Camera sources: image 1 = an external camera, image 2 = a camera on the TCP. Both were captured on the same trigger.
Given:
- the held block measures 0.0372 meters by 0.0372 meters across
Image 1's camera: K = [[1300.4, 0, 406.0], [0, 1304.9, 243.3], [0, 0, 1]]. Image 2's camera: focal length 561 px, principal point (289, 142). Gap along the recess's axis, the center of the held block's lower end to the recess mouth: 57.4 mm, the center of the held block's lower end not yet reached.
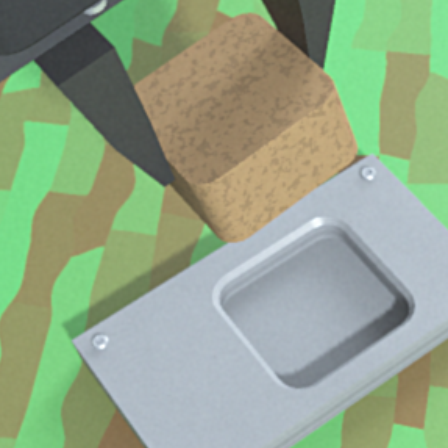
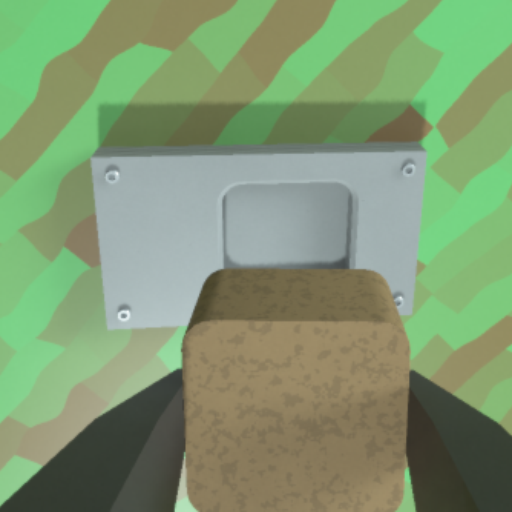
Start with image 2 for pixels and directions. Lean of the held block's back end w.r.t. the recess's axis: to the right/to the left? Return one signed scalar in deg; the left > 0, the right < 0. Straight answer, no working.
5.3

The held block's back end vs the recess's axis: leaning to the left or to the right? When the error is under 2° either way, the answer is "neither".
left
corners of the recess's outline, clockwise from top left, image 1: (208, 290), (330, 213), (419, 309), (293, 394)
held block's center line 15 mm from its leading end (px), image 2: (295, 403)
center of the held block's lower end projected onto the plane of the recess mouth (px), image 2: (274, 228)
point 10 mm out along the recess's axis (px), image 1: (308, 278)
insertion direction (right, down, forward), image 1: [0.05, 0.57, 0.82]
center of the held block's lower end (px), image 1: (254, 155)
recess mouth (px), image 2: (288, 245)
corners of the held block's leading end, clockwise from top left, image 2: (201, 268), (391, 269), (384, 437), (206, 435)
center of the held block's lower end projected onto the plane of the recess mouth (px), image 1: (286, 294)

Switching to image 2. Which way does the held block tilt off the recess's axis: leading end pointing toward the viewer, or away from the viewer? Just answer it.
away

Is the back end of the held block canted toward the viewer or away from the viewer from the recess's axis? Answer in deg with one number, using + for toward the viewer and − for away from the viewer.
7.6
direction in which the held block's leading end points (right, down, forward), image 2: [0.01, -0.19, 0.98]

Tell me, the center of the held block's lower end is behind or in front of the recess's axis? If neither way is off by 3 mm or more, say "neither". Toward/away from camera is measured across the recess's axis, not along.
in front

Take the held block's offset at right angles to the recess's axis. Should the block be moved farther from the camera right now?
Yes

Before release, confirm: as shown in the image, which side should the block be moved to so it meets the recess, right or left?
Right

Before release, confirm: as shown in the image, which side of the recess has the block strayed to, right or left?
Left
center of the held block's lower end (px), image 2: (295, 355)
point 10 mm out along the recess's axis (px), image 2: (291, 262)
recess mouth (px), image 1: (312, 299)
